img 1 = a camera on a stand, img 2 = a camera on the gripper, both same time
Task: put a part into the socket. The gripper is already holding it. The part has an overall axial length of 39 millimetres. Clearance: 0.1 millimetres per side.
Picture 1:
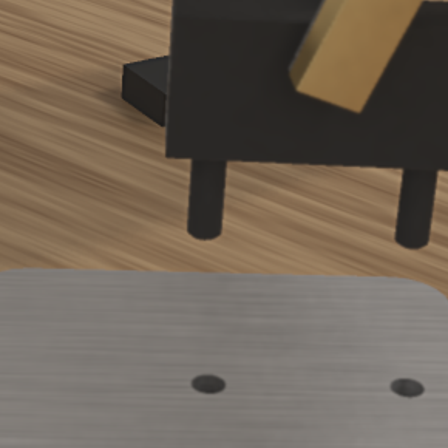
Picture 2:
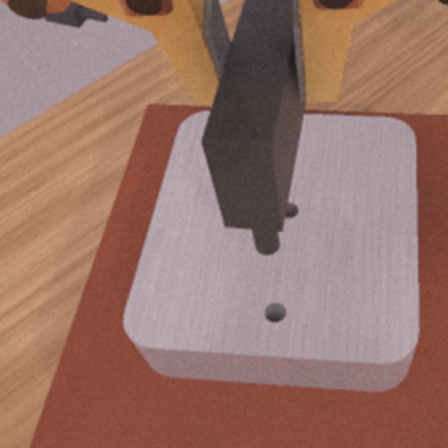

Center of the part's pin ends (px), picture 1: (308, 238)
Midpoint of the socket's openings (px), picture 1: (308, 385)
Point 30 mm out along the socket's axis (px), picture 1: (325, 224)
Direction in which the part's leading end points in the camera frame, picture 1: [-0.07, 0.88, 0.46]
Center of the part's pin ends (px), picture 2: (279, 188)
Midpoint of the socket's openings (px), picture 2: (282, 258)
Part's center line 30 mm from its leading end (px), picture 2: (266, 84)
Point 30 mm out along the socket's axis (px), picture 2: (272, 186)
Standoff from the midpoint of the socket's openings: 27 mm
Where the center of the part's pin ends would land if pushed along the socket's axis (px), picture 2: (287, 251)
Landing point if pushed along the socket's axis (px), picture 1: (293, 382)
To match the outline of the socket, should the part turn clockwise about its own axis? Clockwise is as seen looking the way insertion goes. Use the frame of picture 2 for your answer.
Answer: No
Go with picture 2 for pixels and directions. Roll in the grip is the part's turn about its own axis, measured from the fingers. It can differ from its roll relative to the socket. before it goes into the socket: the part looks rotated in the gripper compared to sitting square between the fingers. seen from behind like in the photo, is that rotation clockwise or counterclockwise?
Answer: clockwise
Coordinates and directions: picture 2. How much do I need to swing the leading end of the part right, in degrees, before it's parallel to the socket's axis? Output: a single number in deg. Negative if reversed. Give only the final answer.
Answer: 0
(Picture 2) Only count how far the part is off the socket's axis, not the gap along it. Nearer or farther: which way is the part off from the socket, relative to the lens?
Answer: Farther
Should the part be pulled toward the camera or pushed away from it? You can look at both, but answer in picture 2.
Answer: pulled
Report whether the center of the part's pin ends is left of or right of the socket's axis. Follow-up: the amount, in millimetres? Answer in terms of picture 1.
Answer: Left, 2 mm
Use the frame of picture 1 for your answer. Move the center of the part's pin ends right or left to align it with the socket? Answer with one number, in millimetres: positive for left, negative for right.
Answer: -2
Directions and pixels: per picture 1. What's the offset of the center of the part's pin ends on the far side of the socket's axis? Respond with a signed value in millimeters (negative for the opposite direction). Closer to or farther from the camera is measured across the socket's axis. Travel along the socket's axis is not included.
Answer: 1
